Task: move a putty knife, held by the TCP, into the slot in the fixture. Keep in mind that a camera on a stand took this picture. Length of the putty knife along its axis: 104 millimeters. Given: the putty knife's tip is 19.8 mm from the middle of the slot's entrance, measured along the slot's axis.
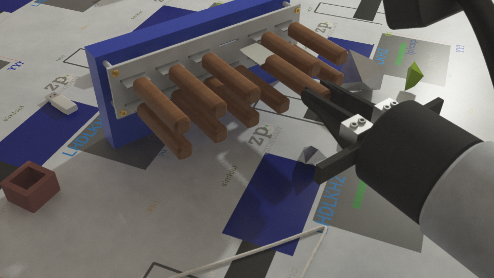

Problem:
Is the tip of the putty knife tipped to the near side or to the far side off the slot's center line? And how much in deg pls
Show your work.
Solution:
Tip at (247, 46)
50 mm back along its center line: (282, 70)
If it were straight, that would be at (282, 70)
The difference has a component of 0.0 px to the far side
At about 0.73 px/mm, that's 0.0 / 0.73 = 0.0 mm
Its tail end leans asin(0.0 / 50) = 0° that way
Answer: 0 degrees

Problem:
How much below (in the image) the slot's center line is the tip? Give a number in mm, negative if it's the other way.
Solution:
-7.1

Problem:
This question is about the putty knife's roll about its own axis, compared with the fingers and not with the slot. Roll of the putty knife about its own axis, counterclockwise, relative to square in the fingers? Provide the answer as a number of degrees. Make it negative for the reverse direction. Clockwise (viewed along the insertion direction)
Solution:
2

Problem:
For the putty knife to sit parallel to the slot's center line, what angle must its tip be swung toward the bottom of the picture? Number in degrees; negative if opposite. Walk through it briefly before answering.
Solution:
Tip at (247, 46)
50 mm back along its center line: (282, 70)
If it were straight, that would be at (282, 70)
The difference has a component of 0.0 px toward the bottom of the picture
At about 1.17 px/mm, that's 0.0 / 1.17 = 0.0 mm
Its tail end leans asin(0.0 / 50) = 0° that way
Answer: 0

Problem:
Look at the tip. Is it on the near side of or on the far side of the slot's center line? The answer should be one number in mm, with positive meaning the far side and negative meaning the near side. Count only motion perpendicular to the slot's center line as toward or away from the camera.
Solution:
3.2

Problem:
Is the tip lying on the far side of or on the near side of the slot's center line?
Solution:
far side
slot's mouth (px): (229, 42)
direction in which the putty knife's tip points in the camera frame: [-0.59, -0.52, 0.61]
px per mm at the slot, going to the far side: 0.8
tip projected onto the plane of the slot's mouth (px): (235, 37)
